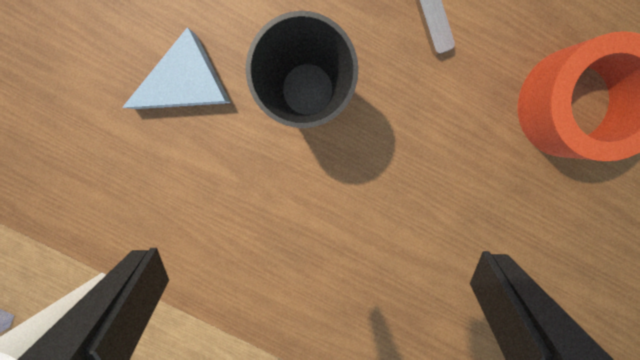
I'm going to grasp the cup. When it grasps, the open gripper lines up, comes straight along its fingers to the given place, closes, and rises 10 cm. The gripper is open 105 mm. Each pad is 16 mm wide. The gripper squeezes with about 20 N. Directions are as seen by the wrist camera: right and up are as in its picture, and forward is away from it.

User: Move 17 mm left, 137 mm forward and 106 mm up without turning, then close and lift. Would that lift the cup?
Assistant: Yes.

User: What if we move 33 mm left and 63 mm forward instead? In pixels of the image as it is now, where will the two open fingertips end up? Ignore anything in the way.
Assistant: (160, 232) and (356, 234)

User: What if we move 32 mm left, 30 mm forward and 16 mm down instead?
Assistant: (126, 281) and (367, 284)
